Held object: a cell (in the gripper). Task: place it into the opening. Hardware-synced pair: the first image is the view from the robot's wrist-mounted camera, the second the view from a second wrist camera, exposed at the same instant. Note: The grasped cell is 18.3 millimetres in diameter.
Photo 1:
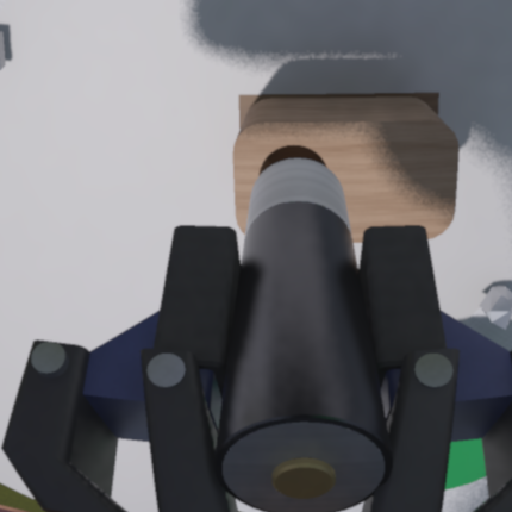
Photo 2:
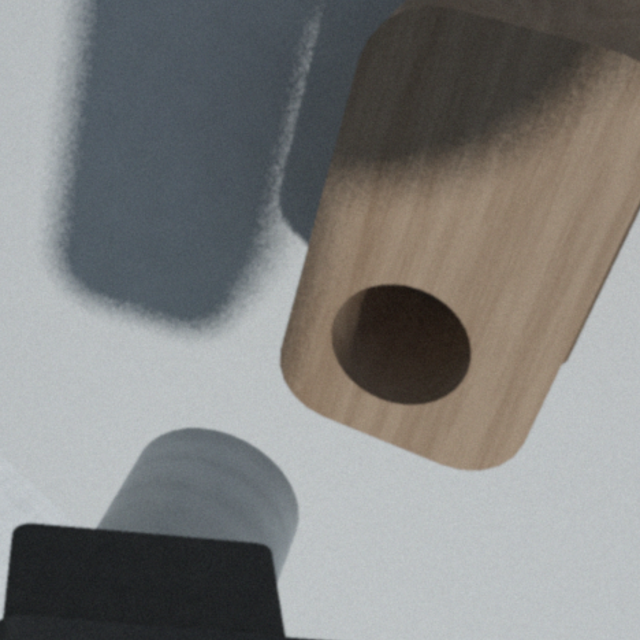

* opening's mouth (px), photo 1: (294,178)
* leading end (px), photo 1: (297,200)
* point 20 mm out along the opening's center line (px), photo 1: (293,206)
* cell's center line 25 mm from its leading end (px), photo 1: (299,270)
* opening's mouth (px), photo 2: (399,346)
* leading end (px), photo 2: (215,496)
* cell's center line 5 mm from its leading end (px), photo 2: (200,527)
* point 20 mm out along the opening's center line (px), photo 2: (358,428)
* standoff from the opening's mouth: 41.6 mm
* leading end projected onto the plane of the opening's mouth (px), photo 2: (331,312)
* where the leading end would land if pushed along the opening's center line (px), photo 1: (298,142)
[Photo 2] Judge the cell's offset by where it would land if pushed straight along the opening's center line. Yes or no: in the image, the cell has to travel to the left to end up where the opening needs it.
No
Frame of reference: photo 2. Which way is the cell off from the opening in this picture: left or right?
left
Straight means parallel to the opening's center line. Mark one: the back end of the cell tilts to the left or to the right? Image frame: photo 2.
right
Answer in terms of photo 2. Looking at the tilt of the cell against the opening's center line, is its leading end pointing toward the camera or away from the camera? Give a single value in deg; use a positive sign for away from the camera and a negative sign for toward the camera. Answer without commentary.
1
